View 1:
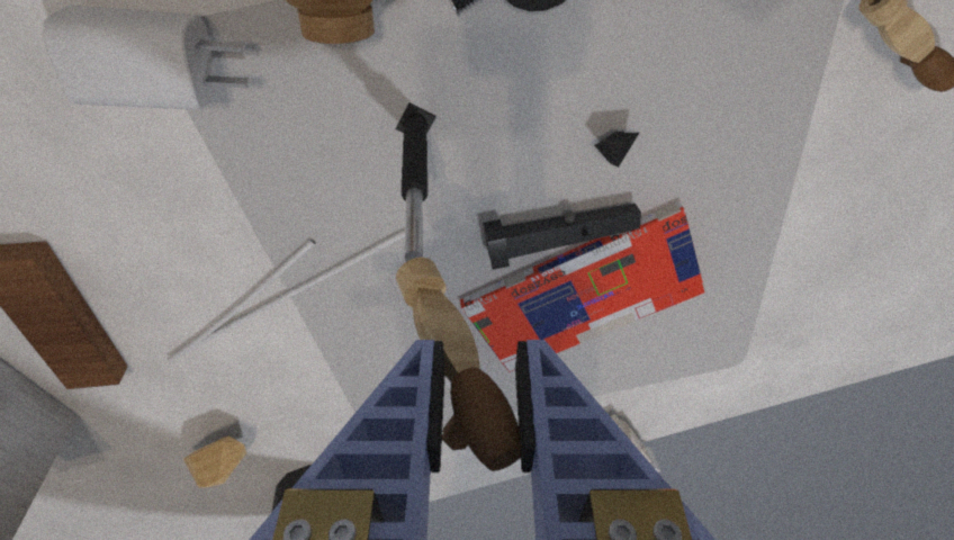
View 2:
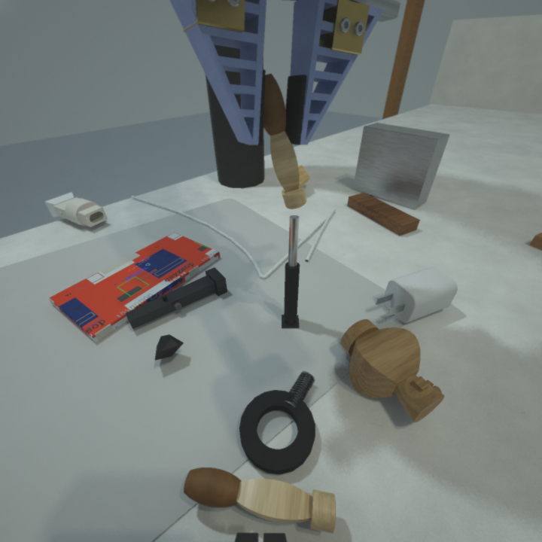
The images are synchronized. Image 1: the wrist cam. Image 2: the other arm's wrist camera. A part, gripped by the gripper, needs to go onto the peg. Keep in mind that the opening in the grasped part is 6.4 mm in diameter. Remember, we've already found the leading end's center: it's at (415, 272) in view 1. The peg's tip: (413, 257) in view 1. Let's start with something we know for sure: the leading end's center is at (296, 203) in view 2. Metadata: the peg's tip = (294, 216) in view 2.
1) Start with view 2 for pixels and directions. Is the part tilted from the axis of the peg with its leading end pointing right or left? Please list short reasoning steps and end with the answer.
Leading end at (296, 203)
50 mm back along its center line: (271, 111)
If it were straight, that would be at (300, 104)
The difference has a component of 27.8 px left
At about 2.07 px/mm, that's 27.8 / 2.07 = 13.4 mm
Its back end leans asin(13.4 / 50) = 16° that way, so its leading end points right
Answer: Right
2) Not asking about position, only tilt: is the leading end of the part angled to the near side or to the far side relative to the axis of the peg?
Far side
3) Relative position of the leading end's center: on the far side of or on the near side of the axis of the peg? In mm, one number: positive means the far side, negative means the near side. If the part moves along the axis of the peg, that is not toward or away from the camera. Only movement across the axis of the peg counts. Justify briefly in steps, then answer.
View 2: leading end at (296, 203), peg at (294, 216)
View 1: leading end at (415, 272), peg at (413, 257)
Let g be the gap along the axis, d the offset away from view 2's camera, and s the offset to the right in view 2
s ≈ 0.7 mm
In view 2 it looks 7.8 mm out along the axis: 0.93 g + 0.36 d = 7.8
In view 1 it looks 0.7 mm across the axis (right is positive): -0.48 d - 0.88 s = 0.7
Solving: g = 9.4 mm, d = -2.7 mm
Answer: -2.7
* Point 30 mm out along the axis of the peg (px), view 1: (412, 331)
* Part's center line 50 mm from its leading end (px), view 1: (480, 408)
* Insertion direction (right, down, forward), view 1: [-0.07, -0.71, 0.70]
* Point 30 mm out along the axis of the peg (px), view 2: (296, 165)
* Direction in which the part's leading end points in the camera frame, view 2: [0.29, 0.72, 0.63]
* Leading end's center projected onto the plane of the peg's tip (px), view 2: (295, 218)
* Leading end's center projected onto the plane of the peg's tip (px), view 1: (416, 251)
